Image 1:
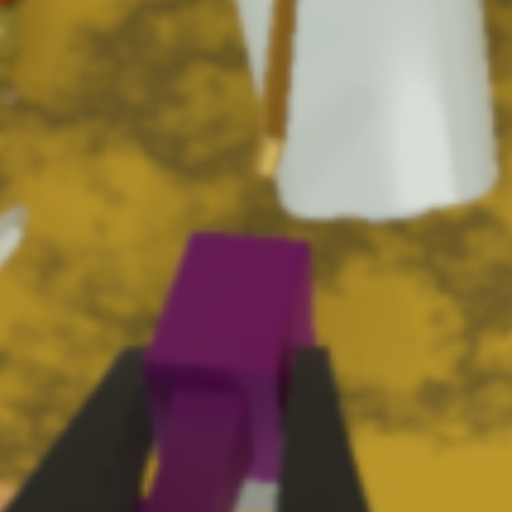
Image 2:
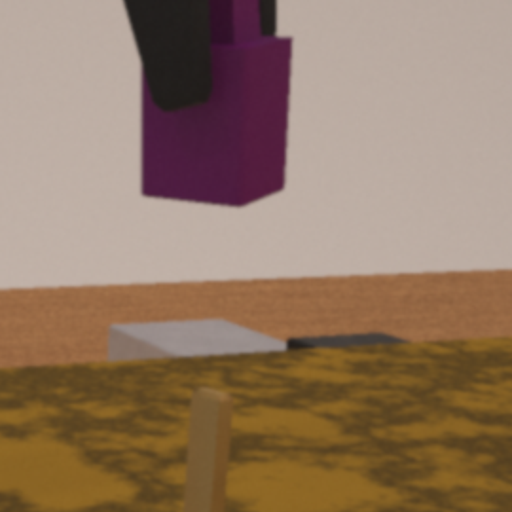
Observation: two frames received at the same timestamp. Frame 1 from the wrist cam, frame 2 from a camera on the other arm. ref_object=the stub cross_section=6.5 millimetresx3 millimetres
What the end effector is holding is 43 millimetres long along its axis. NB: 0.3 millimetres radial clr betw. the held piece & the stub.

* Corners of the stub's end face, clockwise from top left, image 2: (192, 388), (206, 386), (233, 394), (219, 396)
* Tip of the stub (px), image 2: (212, 391)
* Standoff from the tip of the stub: 29.7 mm
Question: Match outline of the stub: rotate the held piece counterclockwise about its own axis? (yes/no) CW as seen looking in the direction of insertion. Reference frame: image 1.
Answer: No
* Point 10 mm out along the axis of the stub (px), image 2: (217, 327)
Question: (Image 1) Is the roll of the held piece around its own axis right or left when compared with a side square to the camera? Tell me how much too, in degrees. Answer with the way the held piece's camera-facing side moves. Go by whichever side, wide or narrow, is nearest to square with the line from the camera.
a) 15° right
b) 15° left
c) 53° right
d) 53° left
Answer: b
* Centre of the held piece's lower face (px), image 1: (254, 290)
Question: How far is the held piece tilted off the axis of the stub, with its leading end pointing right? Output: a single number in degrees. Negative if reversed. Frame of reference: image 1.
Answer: 7
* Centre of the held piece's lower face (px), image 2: (212, 192)
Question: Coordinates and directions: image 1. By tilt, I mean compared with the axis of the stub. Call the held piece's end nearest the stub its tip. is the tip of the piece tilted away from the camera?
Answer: no
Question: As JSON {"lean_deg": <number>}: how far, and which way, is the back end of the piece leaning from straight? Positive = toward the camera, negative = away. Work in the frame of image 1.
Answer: {"lean_deg": -2}
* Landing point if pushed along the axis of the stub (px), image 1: (268, 144)
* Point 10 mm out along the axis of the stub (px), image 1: (265, 205)
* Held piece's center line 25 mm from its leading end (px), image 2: (217, 9)
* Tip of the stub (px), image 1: (269, 160)
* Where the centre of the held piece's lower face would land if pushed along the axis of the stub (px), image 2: (198, 388)
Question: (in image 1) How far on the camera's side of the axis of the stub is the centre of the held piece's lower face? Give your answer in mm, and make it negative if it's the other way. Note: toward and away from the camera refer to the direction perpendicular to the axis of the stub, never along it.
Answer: 2.6
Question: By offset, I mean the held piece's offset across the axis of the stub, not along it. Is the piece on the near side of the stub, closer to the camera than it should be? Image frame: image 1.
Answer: Yes
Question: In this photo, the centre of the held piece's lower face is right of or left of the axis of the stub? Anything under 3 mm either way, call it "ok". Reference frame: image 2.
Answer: ok
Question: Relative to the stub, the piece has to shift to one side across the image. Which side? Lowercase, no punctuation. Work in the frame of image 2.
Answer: right
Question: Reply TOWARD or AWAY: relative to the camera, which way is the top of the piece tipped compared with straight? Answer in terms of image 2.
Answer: TOWARD
